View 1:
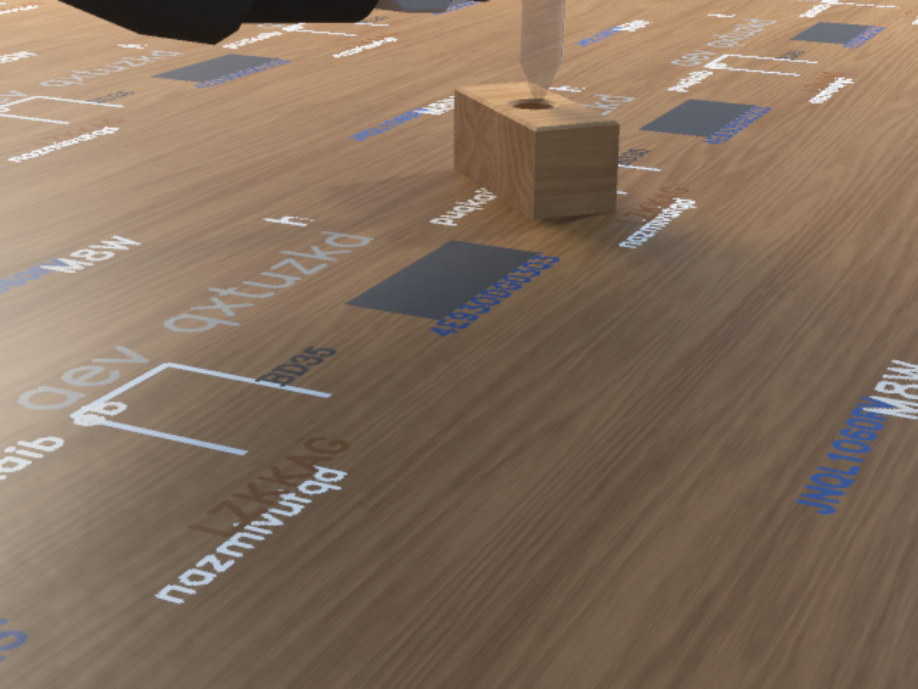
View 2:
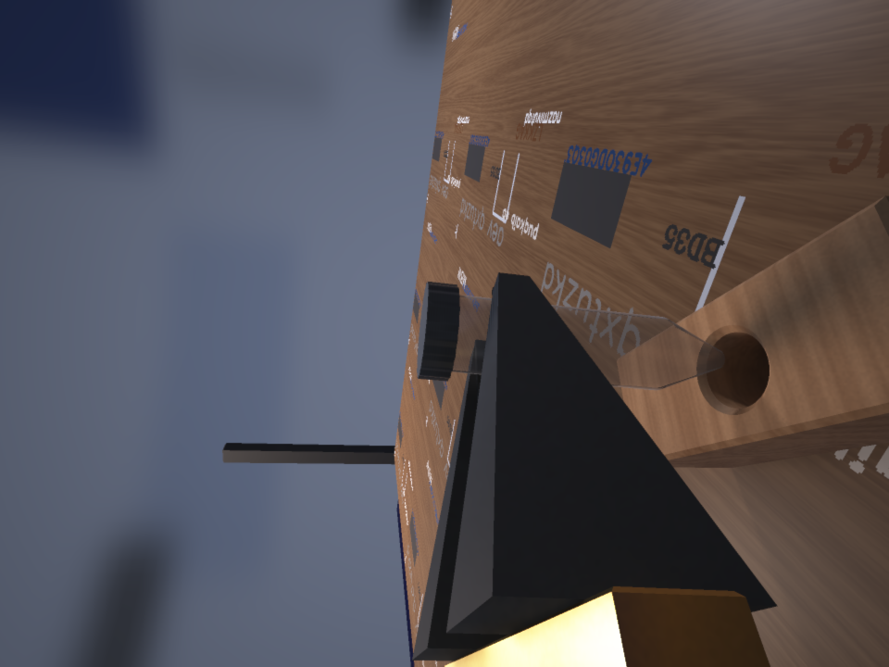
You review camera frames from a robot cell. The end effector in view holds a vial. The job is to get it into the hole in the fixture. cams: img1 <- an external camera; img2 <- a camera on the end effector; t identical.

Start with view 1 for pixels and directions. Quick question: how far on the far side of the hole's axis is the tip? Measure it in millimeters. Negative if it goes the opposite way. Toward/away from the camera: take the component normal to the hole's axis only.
2

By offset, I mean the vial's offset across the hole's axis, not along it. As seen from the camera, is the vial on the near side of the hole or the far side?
far

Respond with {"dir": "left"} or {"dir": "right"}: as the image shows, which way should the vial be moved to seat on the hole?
{"dir": "left"}

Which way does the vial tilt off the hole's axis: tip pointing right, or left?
left

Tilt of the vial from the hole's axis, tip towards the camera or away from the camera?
towards

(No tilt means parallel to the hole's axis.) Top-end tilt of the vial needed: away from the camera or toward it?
The top end needs tilting 5° toward the camera.
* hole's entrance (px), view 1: (533, 104)
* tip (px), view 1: (538, 99)
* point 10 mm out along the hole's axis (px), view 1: (533, 80)
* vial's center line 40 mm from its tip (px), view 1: (543, 2)
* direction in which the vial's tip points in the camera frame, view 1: [-0.04, 0.96, 0.26]
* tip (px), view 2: (718, 359)
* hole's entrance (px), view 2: (729, 369)
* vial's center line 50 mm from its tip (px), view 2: (524, 340)
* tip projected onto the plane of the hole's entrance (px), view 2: (724, 360)
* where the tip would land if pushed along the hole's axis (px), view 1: (538, 103)

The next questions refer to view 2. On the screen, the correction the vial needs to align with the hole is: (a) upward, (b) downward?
(b) downward

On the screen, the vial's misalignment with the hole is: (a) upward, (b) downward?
(a) upward

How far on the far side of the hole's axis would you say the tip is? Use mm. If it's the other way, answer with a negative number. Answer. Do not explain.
2

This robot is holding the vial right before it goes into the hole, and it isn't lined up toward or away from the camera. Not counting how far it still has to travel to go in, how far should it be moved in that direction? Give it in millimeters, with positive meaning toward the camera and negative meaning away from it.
+2 mm
